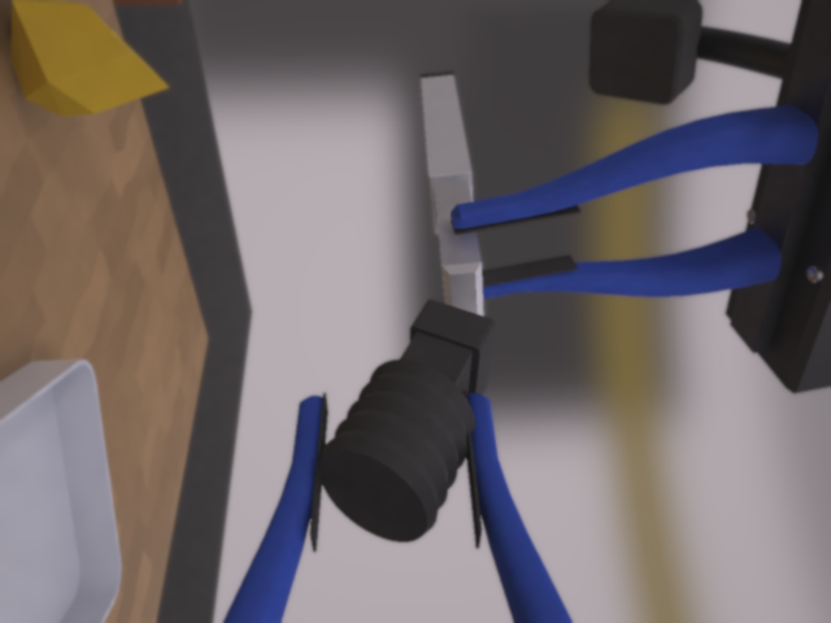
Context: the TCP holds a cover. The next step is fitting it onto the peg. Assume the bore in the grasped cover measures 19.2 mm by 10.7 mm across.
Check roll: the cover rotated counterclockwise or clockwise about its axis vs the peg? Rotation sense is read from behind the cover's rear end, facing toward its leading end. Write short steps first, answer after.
Across its leading end, its midline runs from x=426, y=333 to x=491, y=355
Matched to the peg, that would run from x=426, y=336 to x=491, y=352
So it's rolled about 7° clockwise
Answer: clockwise

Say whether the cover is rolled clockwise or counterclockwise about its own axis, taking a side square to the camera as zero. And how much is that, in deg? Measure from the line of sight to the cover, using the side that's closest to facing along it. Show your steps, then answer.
Across its leading end, its midline runs from x=426, y=333 to x=491, y=355
Square to the camera, that would run from x=428, y=327 to x=489, y=361
So it's rolled about 16° counterclockwise
Answer: 16° counterclockwise

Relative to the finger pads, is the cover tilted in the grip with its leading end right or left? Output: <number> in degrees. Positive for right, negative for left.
26

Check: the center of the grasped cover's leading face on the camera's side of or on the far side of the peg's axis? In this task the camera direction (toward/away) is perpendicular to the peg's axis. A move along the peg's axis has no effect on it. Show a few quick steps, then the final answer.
Leading end at x=458, y=344, peg at x=464, y=296
Gap along the axis ≈ 14.4 mm
Pushed straight on, it lands at x=454, y=308
Its miss has a component of 10.8 px away from the camera
Scale that way ≈ 2.91 px/mm
Offset = 10.8 / 2.91 = 3.7 mm
Answer: far side

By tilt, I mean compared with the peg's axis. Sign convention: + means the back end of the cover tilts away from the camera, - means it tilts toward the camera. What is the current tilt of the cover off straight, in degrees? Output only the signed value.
+2

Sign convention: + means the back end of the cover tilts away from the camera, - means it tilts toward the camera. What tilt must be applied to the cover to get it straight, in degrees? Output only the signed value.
-2

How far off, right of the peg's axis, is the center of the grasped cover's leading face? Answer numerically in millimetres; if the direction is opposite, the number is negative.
-2.8

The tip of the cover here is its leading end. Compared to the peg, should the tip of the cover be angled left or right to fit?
Left.

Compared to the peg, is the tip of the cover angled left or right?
Right.

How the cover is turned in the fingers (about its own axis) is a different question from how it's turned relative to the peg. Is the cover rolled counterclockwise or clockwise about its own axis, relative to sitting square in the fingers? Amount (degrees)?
1° counterclockwise
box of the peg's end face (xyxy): [449, 272, 477, 319]
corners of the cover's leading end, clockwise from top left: x=427, y=297, x=496, y=319, x=487, y=388, x=426, y=366
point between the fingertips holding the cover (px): x=394, y=401
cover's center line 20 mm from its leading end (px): x=426, y=402
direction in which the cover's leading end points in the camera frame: [0.42, -0.64, 0.64]
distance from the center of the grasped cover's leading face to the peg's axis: 4.7 mm
